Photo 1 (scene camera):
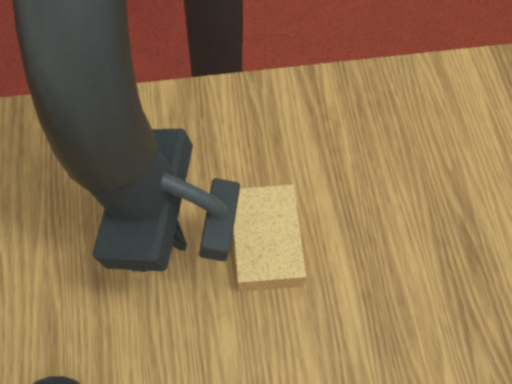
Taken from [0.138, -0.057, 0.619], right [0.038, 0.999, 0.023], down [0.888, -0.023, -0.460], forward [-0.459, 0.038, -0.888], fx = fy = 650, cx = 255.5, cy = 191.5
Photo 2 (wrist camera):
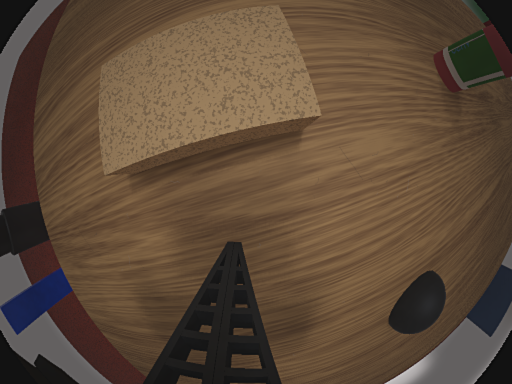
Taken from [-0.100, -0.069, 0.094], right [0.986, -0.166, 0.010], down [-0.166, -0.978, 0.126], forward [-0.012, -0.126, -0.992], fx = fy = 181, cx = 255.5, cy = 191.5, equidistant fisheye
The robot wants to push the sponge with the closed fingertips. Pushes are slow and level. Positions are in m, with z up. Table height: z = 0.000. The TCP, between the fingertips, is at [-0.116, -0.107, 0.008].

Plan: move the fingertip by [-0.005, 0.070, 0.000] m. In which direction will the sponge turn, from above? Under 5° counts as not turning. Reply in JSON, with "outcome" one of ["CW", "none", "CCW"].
{"outcome": "none"}

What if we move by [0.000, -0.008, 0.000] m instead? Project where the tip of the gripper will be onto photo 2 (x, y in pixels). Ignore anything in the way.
[237, 259]

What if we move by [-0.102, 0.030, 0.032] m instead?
[55, 225]

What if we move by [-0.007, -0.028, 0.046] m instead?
[222, 356]

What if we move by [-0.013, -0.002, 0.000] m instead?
[212, 252]
